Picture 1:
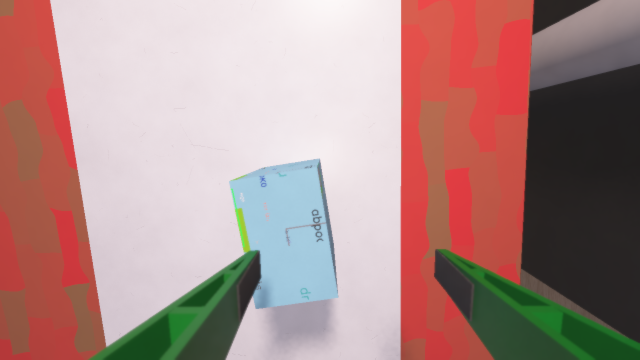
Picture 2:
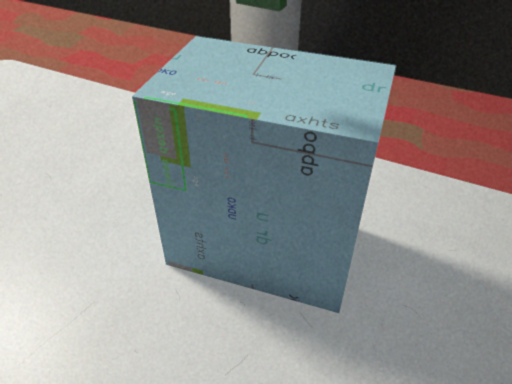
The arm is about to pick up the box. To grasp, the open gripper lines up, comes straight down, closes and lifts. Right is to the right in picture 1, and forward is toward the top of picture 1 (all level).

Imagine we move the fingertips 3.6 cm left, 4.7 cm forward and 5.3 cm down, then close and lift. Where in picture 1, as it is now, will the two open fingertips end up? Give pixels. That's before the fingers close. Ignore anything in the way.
(224, 161) and (352, 159)

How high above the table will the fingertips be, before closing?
6.6 cm

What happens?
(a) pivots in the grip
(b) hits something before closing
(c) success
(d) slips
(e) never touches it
d

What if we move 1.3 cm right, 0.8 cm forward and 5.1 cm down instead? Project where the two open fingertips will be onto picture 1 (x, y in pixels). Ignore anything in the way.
(297, 220) and (424, 219)

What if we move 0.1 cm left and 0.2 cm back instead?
(258, 267) and (431, 266)
